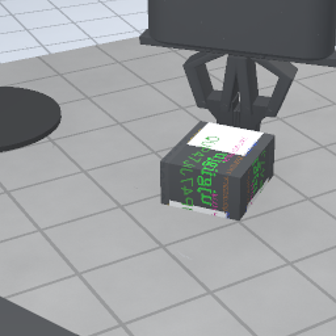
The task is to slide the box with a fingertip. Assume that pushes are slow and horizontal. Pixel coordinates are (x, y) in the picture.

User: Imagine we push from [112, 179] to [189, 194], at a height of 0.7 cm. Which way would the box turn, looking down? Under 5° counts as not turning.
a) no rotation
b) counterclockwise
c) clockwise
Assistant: b
